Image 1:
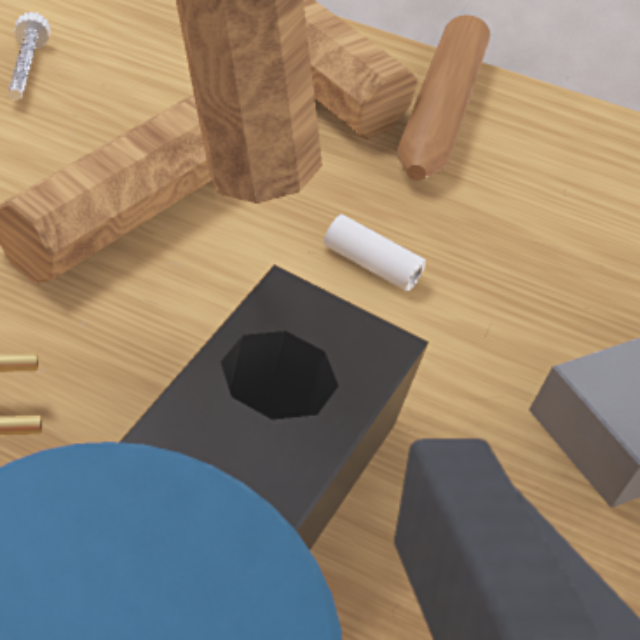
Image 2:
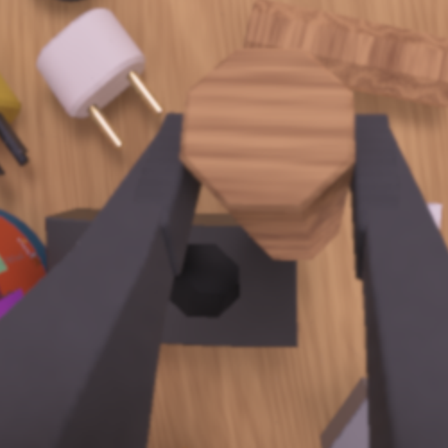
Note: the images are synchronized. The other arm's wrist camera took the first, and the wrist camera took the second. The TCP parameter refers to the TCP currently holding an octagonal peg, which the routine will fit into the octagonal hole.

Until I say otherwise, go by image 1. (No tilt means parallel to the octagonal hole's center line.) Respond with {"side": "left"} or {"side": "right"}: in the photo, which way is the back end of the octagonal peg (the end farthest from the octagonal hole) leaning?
{"side": "left"}

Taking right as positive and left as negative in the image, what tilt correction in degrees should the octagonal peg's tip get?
-17°

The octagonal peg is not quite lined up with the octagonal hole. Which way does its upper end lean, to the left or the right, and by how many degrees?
To the left, 17°

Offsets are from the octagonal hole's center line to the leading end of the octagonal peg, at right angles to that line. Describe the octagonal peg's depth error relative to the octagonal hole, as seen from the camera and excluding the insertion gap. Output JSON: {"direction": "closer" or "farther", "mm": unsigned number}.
{"direction": "farther", "mm": 35.6}

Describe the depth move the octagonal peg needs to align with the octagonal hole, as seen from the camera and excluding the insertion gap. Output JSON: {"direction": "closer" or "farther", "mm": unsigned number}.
{"direction": "closer", "mm": 35.6}

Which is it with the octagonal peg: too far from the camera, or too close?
Too far from the camera, 35.6 mm.

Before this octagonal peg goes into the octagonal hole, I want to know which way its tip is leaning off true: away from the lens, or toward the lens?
Toward the lens

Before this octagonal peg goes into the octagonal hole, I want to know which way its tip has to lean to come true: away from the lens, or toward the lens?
Away from the lens

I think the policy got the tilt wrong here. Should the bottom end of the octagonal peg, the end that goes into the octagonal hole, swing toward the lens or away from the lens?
away

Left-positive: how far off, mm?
13.5 mm
